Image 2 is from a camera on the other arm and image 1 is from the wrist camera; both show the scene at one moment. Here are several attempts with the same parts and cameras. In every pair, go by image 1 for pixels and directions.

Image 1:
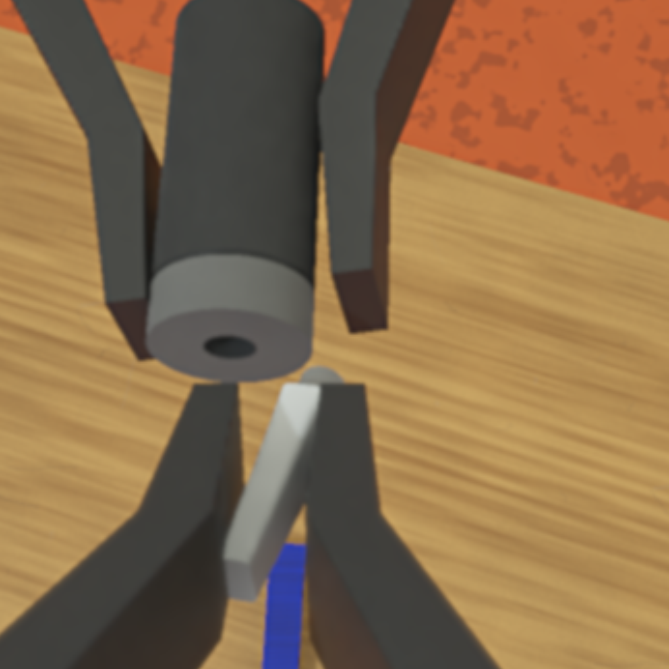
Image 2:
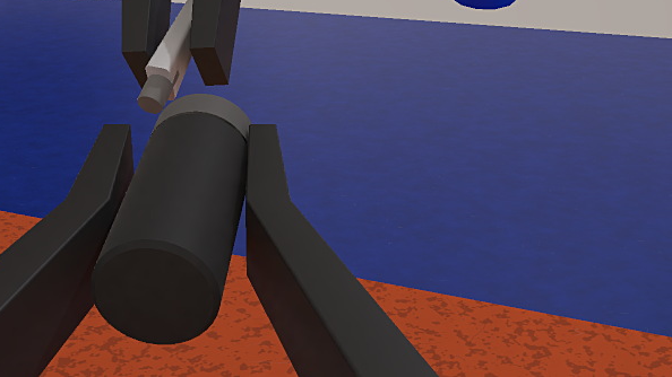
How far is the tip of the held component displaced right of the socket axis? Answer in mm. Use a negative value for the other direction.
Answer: 9.5
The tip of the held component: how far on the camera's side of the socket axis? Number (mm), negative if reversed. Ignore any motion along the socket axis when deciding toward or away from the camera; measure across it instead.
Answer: 4.8
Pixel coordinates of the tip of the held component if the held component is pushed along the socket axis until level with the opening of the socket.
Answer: (326, 331)

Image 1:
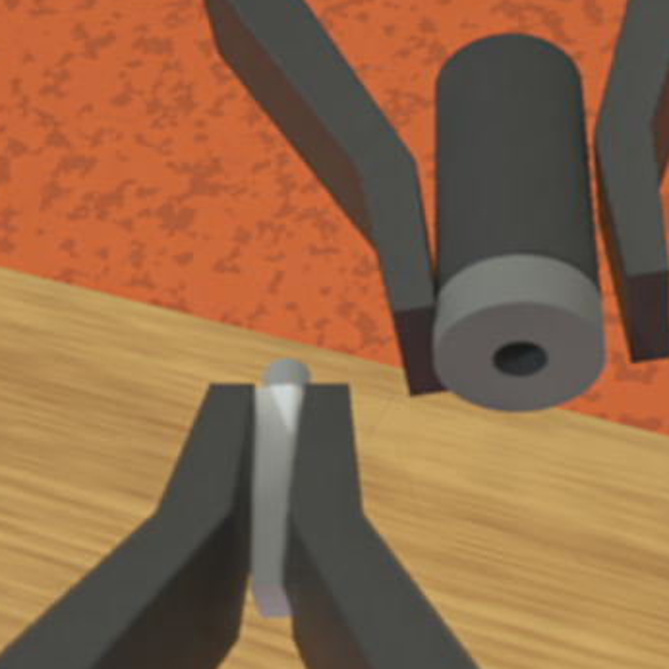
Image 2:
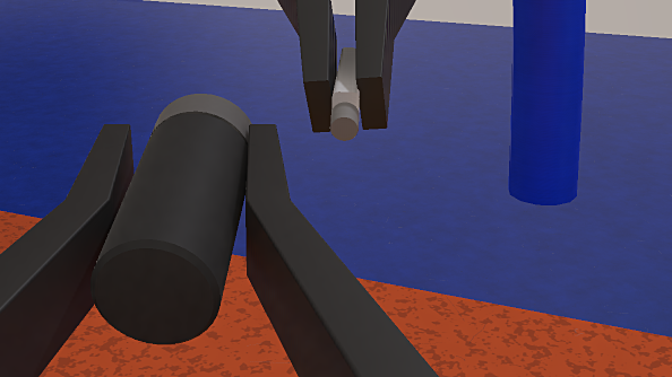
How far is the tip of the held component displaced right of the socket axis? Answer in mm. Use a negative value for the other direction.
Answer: -22.6
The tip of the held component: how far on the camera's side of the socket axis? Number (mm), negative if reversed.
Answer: -0.8
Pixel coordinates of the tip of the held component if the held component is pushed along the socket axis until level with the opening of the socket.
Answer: (288, 361)

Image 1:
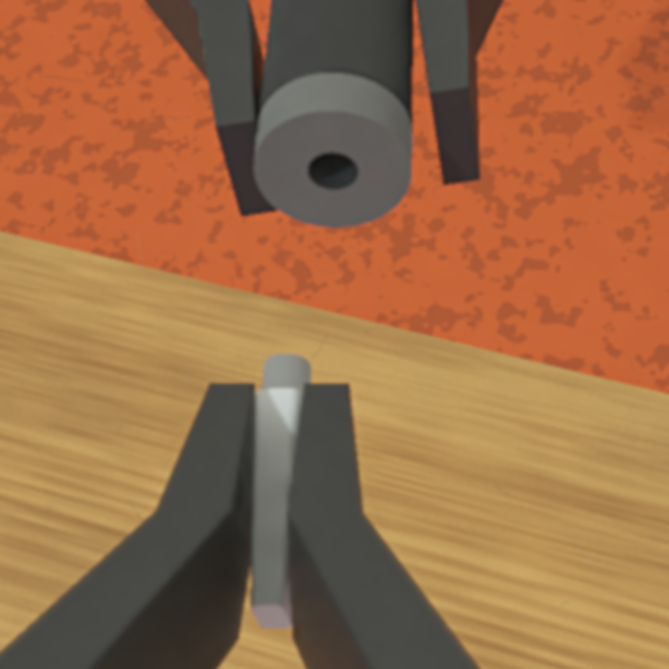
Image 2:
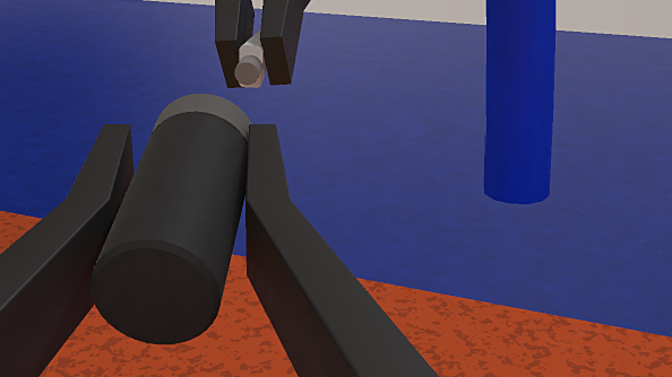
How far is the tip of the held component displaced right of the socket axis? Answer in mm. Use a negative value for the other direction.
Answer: -3.3
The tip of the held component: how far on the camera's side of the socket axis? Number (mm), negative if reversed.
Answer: -1.4
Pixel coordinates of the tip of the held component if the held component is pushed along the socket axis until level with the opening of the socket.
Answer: (301, 179)
